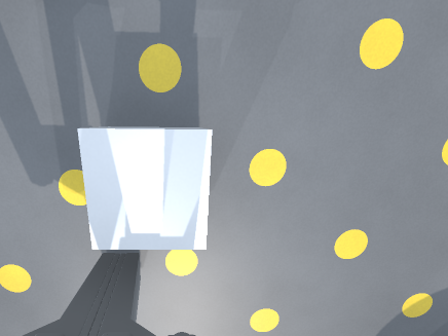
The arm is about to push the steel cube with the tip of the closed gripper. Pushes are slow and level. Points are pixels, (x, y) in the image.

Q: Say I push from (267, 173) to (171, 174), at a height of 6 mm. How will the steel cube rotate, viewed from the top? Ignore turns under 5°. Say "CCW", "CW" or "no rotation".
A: no rotation
